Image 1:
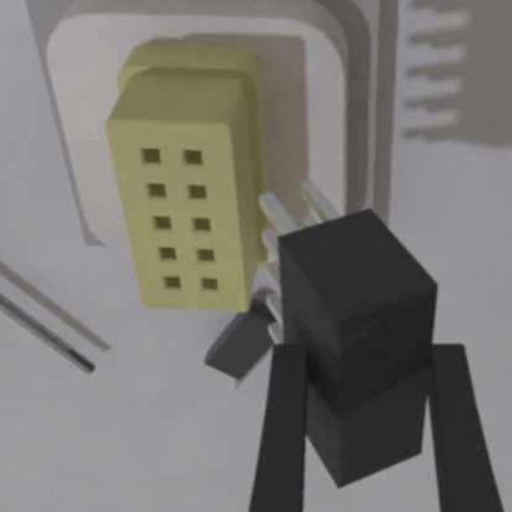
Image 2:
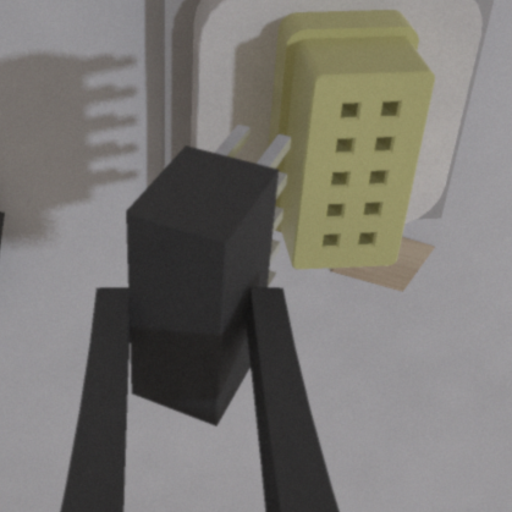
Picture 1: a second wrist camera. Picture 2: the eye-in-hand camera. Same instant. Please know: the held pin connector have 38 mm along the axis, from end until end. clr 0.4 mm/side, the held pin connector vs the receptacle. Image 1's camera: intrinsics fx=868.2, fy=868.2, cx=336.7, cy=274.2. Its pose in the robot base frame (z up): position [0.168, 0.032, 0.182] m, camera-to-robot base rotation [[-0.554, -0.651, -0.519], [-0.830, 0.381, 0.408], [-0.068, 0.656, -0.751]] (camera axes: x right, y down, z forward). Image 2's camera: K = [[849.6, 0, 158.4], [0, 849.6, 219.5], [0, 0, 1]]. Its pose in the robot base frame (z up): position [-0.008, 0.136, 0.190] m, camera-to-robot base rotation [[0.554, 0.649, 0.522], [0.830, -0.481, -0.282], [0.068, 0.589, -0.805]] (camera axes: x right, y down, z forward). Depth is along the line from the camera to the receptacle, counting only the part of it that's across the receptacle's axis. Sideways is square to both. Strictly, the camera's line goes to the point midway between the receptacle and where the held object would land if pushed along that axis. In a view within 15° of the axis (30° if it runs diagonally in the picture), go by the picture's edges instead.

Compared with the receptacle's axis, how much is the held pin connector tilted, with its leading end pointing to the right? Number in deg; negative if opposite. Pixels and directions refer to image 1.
-29

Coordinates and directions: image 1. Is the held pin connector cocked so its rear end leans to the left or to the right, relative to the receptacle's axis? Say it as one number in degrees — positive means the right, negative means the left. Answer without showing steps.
29

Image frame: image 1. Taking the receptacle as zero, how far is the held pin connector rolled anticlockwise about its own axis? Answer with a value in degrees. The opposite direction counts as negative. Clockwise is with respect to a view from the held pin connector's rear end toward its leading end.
0

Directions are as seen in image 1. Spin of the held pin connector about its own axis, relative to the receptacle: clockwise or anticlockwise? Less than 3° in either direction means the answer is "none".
none

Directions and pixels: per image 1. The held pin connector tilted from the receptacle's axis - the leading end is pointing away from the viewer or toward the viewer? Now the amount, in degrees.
away, 9°
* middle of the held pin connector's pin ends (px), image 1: (289, 261)
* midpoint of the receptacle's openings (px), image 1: (182, 225)
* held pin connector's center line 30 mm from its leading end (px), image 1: (362, 363)
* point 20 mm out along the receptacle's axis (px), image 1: (160, 291)
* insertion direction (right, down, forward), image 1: [0.07, -0.66, 0.75]
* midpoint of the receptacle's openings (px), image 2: (358, 179)
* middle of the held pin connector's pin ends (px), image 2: (258, 206)
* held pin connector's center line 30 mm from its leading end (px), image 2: (193, 297)
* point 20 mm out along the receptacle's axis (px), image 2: (386, 237)
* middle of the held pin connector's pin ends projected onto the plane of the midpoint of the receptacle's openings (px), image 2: (250, 181)
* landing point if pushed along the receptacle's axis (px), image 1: (294, 231)
